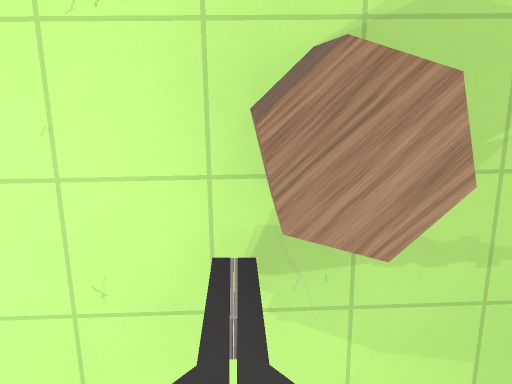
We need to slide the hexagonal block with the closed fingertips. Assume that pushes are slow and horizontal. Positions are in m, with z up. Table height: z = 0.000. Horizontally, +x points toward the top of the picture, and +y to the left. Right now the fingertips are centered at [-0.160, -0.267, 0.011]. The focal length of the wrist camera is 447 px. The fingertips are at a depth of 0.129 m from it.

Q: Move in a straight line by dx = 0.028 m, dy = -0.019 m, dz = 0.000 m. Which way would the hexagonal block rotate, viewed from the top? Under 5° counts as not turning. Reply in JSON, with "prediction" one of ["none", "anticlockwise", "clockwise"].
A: {"prediction": "none"}

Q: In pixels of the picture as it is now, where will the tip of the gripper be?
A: [303, 184]

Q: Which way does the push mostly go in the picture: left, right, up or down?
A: up

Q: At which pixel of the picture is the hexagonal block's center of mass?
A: [347, 142]

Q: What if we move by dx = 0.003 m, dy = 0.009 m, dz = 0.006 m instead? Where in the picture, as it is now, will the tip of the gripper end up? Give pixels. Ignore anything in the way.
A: [198, 280]

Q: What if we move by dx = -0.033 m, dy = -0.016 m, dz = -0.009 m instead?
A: [285, 358]
